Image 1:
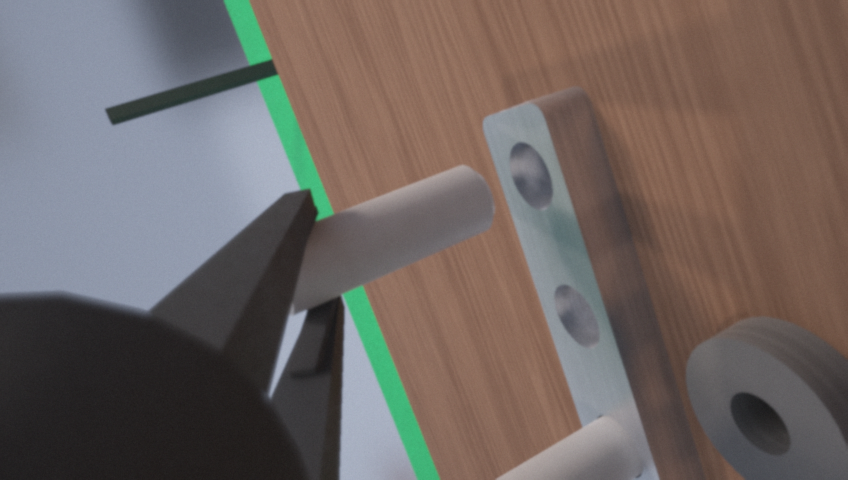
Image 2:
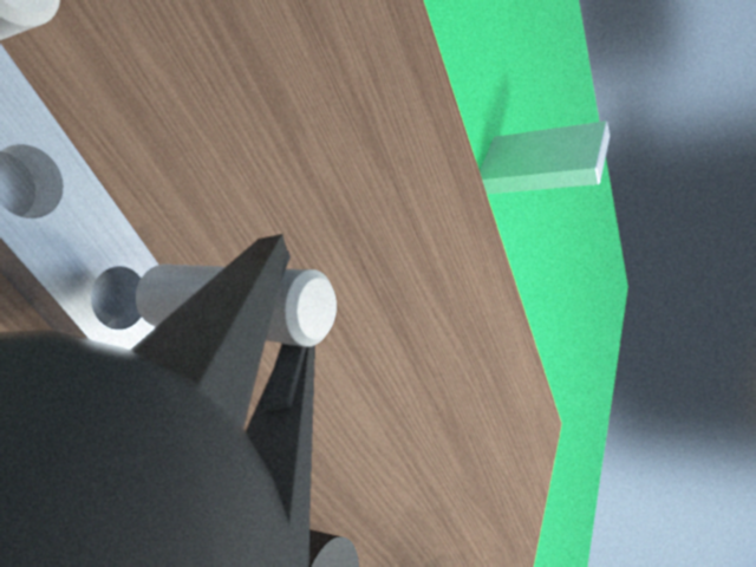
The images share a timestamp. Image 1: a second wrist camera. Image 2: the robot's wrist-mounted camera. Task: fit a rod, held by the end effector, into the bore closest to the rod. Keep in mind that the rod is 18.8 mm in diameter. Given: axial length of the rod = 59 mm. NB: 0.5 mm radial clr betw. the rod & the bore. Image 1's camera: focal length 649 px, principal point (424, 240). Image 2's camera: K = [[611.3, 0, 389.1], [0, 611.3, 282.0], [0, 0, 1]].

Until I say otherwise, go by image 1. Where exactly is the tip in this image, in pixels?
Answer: (478, 196)
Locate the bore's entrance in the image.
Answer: (530, 176)
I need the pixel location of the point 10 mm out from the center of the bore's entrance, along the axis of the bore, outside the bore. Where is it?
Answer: (499, 189)
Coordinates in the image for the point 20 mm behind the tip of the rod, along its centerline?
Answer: (414, 222)
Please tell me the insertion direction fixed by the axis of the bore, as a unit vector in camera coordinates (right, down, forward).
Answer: [0.87, -0.37, 0.33]
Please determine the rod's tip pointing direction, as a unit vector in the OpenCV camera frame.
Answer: [0.85, -0.36, 0.39]
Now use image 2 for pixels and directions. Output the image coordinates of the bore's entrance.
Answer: (120, 298)
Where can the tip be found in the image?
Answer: (159, 295)
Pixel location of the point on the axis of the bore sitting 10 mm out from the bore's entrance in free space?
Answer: (142, 298)
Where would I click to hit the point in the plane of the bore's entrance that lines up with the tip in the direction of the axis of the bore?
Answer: (123, 295)
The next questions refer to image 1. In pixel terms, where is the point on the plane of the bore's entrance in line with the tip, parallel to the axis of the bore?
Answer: (527, 175)
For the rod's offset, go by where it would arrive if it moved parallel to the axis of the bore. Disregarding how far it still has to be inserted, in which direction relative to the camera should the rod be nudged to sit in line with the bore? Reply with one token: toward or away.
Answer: toward
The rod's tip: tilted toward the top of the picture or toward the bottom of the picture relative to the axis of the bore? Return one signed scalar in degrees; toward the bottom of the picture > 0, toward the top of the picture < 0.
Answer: 0
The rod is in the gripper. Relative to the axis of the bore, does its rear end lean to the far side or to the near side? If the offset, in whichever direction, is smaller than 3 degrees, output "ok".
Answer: near side
